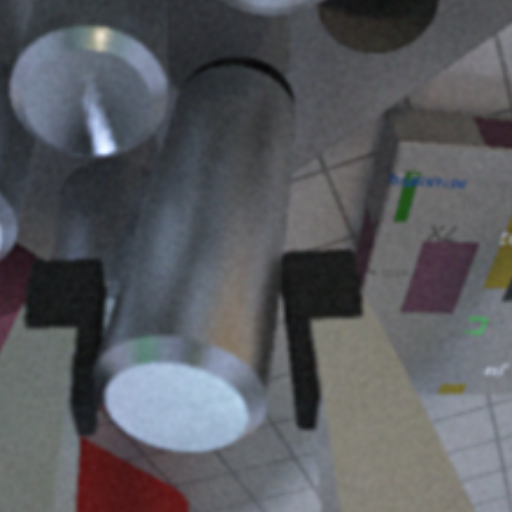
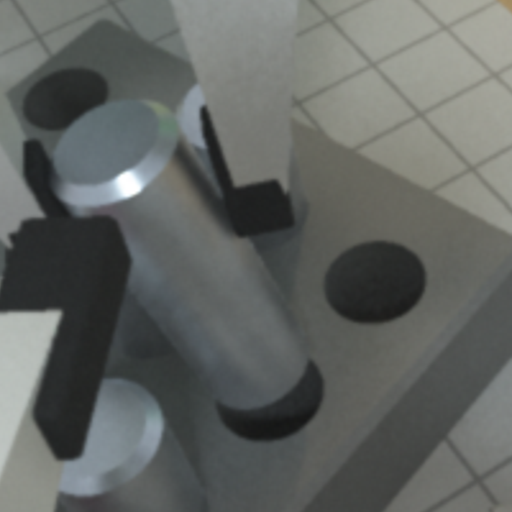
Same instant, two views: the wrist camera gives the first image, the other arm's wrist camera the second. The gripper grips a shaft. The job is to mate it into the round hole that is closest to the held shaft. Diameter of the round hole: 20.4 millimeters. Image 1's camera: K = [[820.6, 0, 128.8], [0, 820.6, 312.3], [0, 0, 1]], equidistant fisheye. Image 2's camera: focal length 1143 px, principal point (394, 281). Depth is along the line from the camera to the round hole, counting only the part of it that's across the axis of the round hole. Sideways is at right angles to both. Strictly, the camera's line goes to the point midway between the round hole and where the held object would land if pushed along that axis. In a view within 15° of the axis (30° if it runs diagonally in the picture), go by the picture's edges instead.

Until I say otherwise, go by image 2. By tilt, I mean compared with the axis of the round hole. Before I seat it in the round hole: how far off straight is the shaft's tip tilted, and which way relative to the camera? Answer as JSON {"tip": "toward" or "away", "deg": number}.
{"tip": "toward", "deg": 4}
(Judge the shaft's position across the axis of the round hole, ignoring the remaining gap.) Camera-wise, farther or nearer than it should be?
Farther
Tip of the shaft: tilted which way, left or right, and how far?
9° to the right
